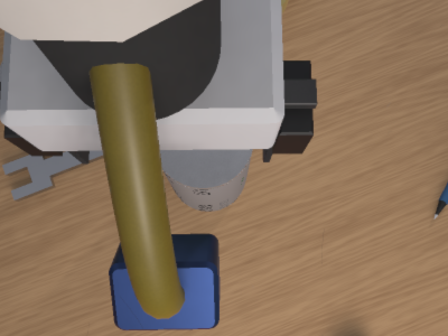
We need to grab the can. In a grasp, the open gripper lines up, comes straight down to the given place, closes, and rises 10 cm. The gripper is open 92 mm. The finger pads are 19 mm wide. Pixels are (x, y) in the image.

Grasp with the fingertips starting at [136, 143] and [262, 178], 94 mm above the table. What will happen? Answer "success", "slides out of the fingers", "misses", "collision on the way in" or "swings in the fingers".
success
